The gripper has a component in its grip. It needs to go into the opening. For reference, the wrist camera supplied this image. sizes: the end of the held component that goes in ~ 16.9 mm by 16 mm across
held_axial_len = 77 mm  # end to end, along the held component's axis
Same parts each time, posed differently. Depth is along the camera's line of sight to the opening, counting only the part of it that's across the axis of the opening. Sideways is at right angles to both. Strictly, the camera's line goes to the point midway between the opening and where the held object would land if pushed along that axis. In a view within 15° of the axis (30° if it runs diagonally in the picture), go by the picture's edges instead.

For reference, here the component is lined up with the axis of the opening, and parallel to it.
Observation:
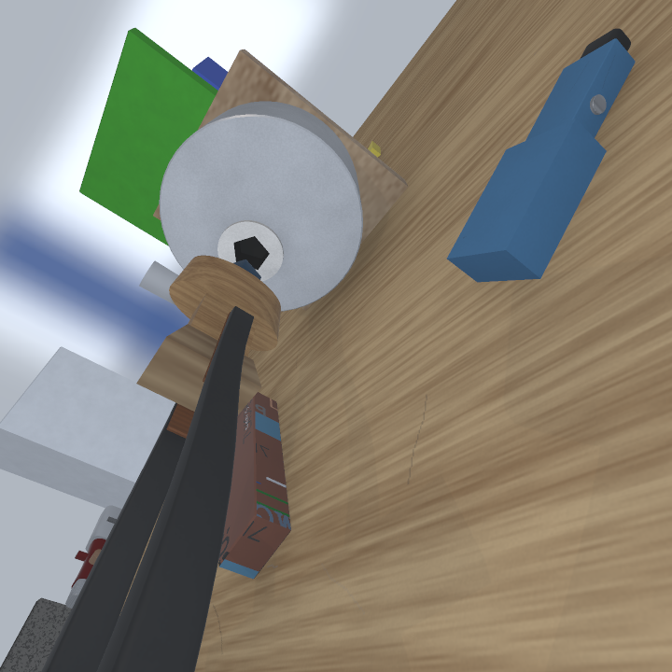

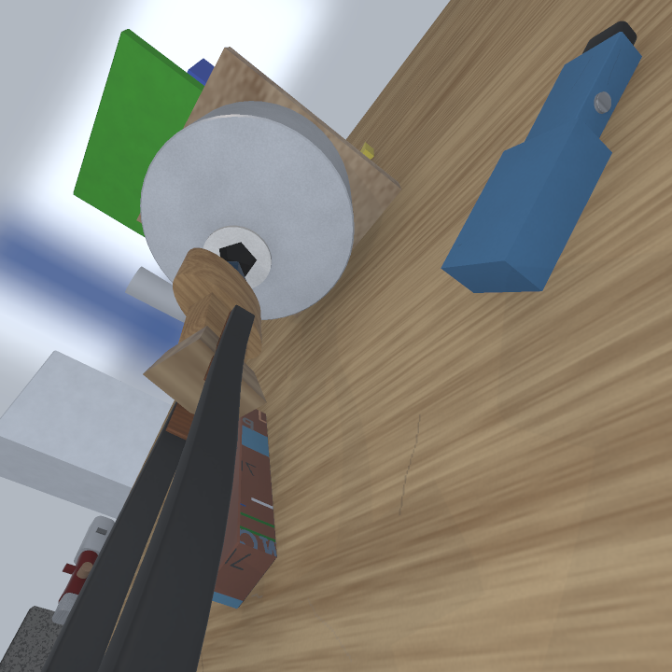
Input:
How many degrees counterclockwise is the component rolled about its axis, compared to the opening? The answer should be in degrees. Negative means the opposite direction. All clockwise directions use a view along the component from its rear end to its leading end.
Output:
-21.5
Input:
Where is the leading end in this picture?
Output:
(228, 272)

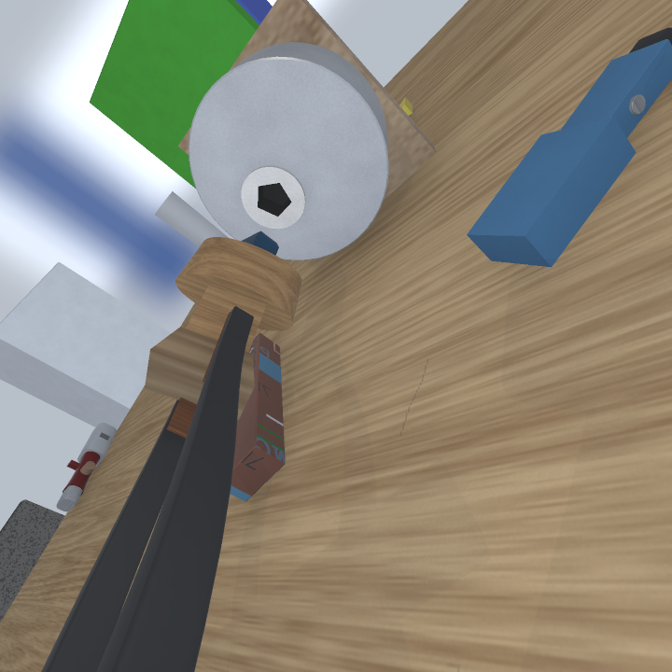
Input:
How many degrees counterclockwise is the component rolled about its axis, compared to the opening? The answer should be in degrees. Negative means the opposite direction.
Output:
20.0
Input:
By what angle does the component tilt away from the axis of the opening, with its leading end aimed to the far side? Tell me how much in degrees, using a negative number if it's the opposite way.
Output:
-7.1
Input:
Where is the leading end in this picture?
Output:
(261, 245)

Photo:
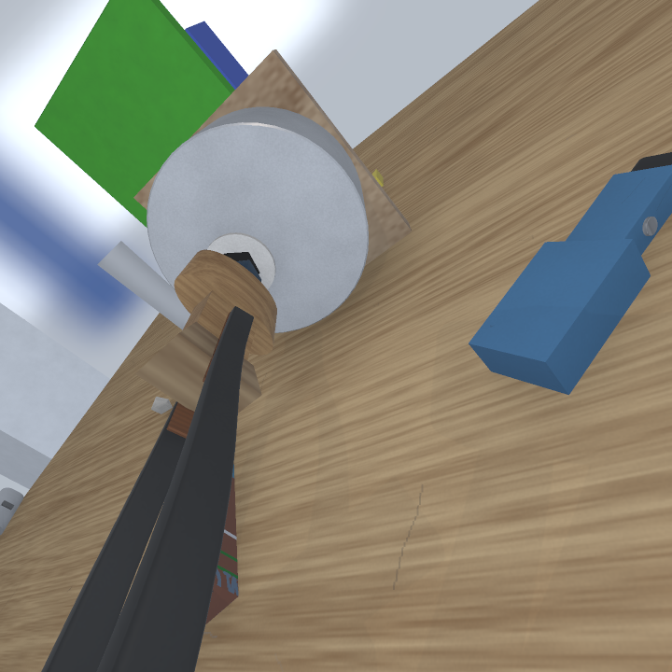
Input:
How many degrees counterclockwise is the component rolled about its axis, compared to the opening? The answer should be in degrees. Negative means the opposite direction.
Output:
3.0
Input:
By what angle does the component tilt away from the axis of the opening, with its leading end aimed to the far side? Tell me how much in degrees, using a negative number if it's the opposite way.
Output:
0.0
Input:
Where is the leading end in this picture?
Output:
(243, 272)

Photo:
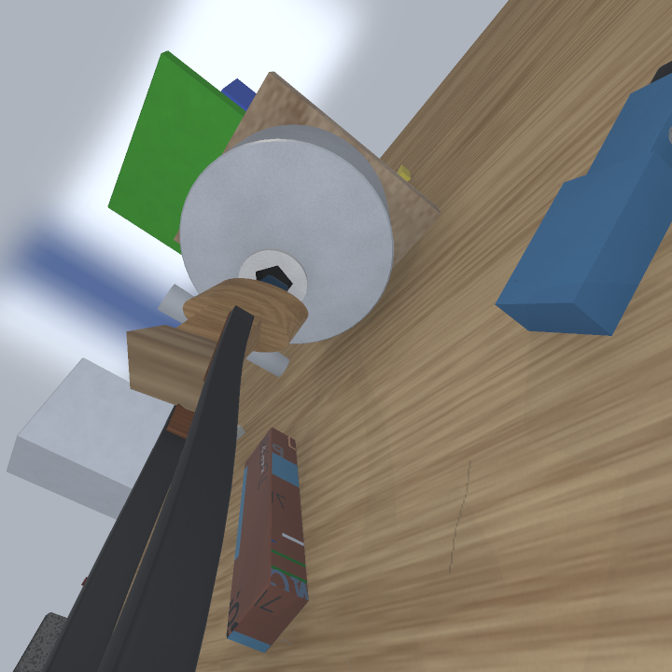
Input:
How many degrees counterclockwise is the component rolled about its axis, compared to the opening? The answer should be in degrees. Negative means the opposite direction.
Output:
27.4
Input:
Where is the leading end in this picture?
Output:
(275, 290)

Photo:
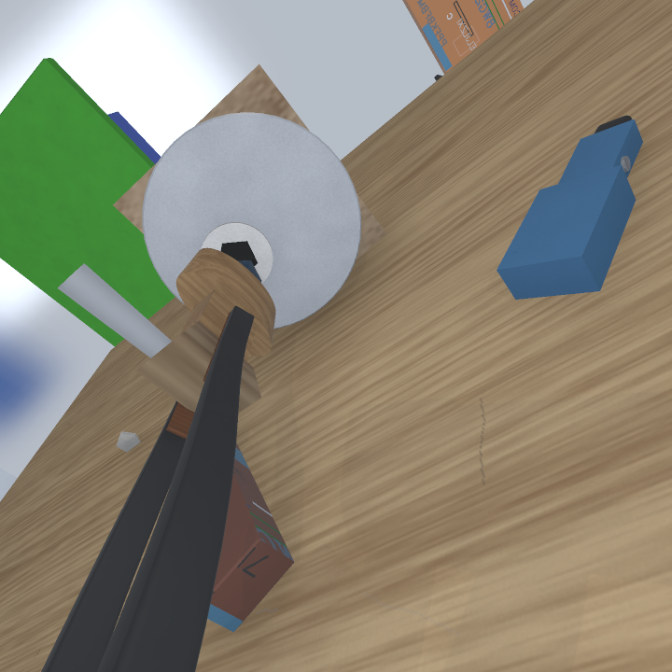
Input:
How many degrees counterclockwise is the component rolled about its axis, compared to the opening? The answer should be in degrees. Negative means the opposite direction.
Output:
1.0
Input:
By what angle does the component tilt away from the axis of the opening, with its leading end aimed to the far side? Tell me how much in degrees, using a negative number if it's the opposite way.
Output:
-10.6
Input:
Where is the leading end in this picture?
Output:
(243, 272)
